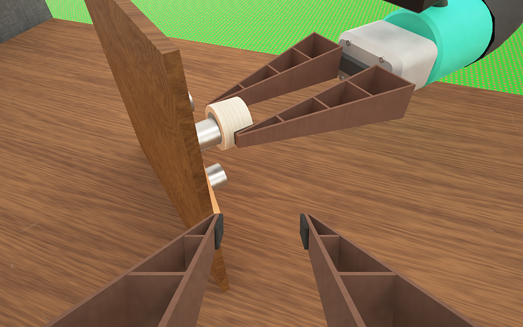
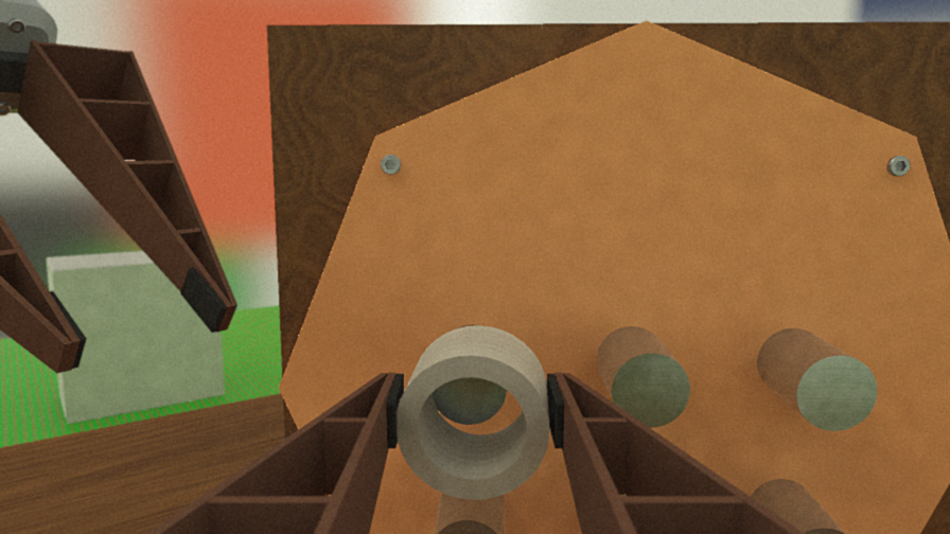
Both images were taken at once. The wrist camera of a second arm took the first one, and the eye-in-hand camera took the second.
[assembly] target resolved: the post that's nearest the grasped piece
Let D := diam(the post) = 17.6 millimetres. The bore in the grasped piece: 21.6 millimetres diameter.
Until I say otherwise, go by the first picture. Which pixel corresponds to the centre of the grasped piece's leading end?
(214, 128)
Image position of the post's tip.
(215, 130)
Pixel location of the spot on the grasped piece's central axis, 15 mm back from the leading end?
(235, 121)
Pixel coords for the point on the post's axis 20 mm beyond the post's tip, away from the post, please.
(242, 119)
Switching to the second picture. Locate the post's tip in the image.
(468, 388)
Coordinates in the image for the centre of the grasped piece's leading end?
(479, 390)
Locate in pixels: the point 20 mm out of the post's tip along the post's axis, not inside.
(463, 421)
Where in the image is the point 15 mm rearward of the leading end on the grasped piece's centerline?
(474, 417)
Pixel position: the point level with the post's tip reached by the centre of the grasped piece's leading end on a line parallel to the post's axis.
(479, 388)
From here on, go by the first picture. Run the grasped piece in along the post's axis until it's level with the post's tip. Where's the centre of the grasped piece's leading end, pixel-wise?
(213, 128)
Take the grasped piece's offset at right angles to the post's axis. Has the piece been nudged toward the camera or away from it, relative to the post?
Away from it
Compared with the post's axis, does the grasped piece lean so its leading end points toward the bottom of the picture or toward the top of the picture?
up
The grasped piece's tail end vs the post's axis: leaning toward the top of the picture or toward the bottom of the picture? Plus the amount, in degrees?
3° down
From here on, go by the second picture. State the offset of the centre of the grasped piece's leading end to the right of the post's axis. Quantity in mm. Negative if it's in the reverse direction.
2.6
